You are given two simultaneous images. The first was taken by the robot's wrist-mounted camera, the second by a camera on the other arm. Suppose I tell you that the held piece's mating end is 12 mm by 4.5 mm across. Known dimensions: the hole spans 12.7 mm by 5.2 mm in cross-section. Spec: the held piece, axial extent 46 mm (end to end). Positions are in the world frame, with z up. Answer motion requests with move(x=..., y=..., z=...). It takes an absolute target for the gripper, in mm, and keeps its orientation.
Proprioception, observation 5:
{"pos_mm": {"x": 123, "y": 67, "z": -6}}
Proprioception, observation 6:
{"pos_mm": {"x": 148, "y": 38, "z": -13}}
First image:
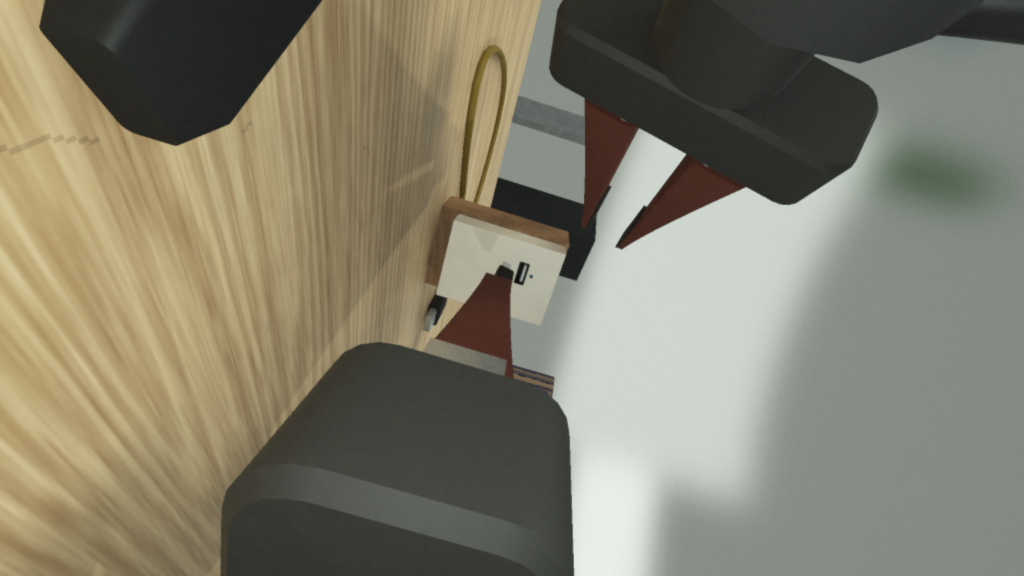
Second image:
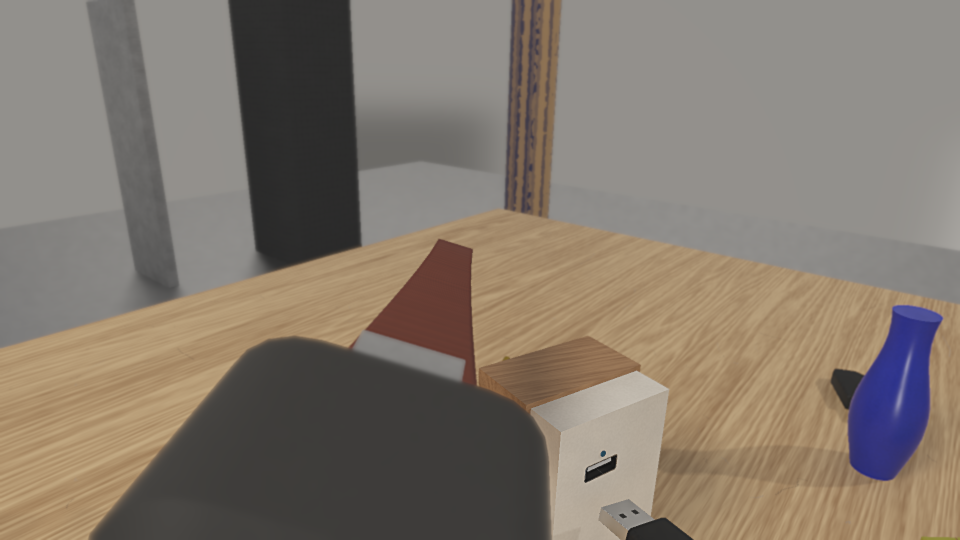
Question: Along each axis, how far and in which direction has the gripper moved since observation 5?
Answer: {"x": 25, "y": -29, "z": -7}
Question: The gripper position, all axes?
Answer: {"x": 148, "y": 38, "z": -13}
